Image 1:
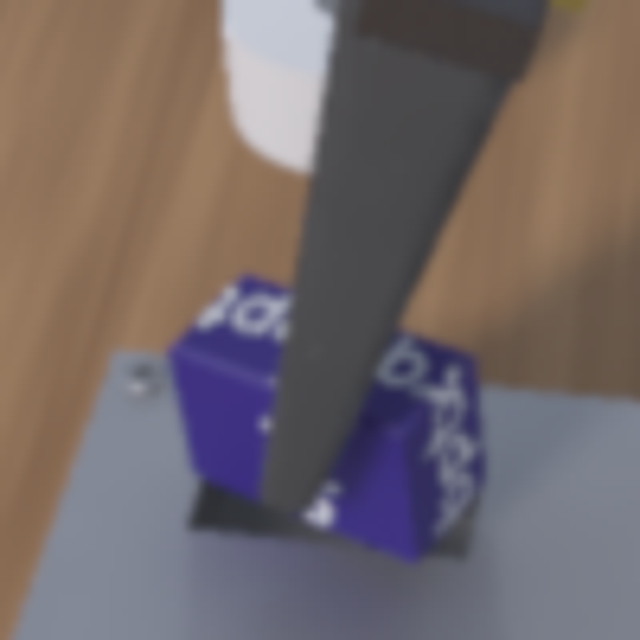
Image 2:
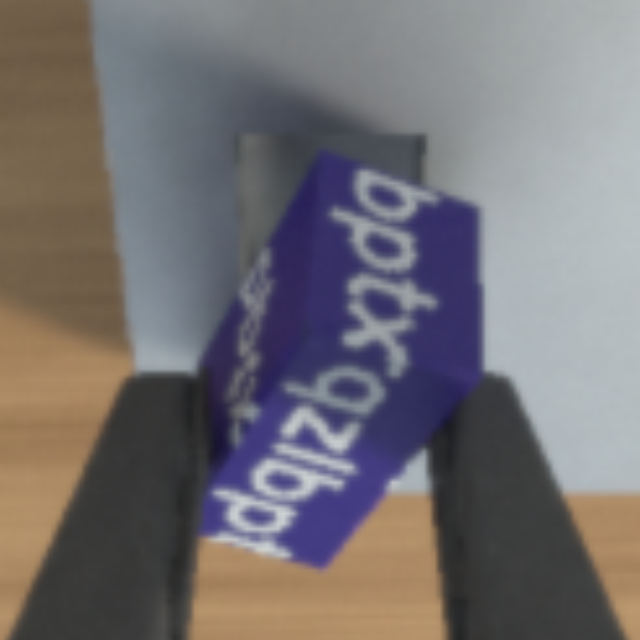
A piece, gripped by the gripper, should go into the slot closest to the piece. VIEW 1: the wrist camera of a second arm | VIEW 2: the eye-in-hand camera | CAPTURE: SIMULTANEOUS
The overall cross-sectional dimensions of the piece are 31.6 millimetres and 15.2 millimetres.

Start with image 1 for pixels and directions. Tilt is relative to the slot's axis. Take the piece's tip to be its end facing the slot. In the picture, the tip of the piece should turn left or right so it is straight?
left
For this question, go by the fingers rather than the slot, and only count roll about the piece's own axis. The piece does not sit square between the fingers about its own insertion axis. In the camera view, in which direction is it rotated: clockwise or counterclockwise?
Clockwise
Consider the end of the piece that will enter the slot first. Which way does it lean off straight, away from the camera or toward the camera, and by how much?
Toward the camera, 4°
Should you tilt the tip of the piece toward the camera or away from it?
away
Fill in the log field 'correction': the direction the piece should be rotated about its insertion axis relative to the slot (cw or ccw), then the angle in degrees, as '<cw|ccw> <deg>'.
ccw 23
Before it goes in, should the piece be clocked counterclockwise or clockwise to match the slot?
counterclockwise
